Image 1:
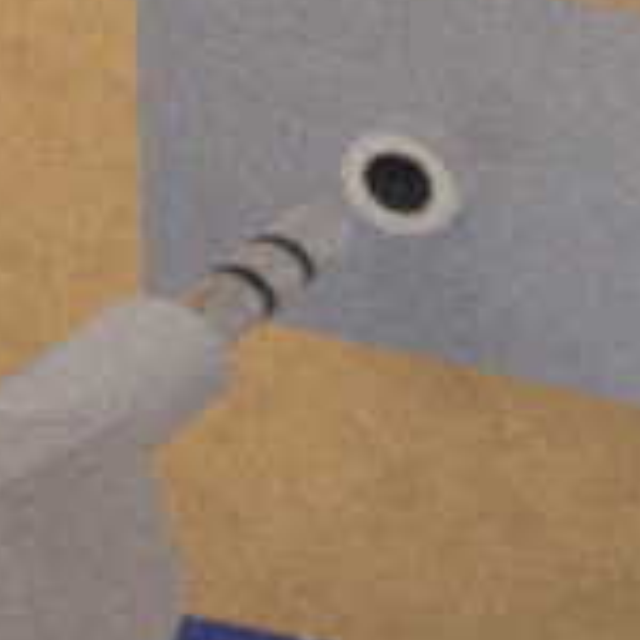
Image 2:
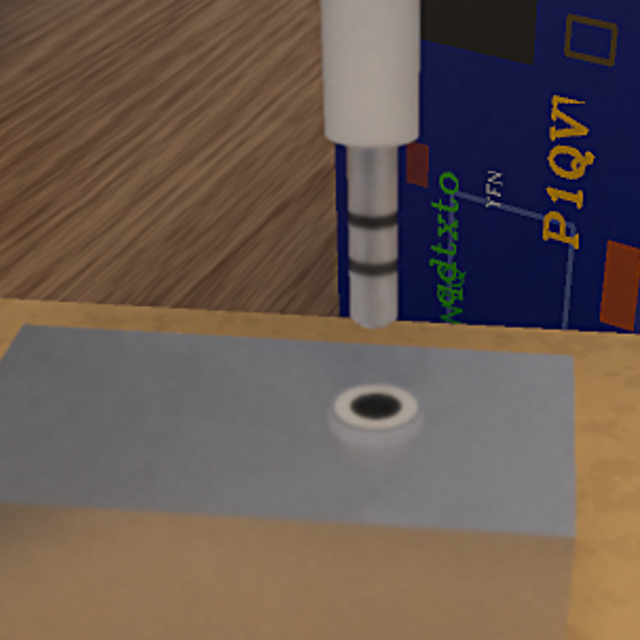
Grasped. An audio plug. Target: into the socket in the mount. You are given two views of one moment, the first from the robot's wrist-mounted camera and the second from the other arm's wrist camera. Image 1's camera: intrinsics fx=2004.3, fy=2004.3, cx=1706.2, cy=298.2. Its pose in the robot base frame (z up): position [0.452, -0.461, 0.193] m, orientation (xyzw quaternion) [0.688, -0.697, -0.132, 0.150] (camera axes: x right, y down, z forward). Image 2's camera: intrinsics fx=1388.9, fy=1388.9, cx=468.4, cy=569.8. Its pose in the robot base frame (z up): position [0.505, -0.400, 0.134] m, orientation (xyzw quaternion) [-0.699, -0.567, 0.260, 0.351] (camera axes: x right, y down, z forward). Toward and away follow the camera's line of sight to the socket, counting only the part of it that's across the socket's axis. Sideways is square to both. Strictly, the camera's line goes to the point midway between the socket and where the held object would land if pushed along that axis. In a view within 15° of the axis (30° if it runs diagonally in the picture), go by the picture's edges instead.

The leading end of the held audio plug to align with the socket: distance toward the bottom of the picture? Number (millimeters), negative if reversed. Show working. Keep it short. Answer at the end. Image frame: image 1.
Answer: Tip at [325, 227], socket at [398, 183]
Gap along the axis ≈ 7.5 mm
Pushed straight in, it lands at [400, 183]
Its miss has a component of 0.8 px toward the bottom of the picture
Scale that way ≈ 17.88 px/mm
Offset = 0.8 / 17.88 = 0.0 mm
Final answer: 0.0
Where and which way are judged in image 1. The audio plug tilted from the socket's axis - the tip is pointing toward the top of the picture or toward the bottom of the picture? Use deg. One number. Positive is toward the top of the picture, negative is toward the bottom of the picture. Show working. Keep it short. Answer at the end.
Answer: Tip at [325, 227]
10 mm back along its center line: [214, 313]
If it were straight, that would be at [210, 295]
The difference has a component of 17.9 px toward the bottom of the picture
At about 20.66 px/mm, that's 17.9 / 20.66 = 0.9 mm
Its tail end leans asin(0.9 / 10) = 5° that way, so its tip points toward the top of the picture
Final answer: 5
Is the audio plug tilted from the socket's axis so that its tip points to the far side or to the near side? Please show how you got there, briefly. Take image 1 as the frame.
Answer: If it were straight, the audio plug would be seen about 38° from end-on
It's seen about 42° from end-on
Its tail end leans 42 - 38 = 4° to the far side, so its tip points to the near side
Final answer: near side
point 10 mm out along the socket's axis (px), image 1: [297, 243]
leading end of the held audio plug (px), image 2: [374, 321]
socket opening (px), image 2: [376, 406]
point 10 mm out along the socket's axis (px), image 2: [375, 291]
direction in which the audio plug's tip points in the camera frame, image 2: [-0.02, 0.85, 0.53]
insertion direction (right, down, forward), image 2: [-0.03, 0.78, 0.62]
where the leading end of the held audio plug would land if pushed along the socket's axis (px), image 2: [375, 406]
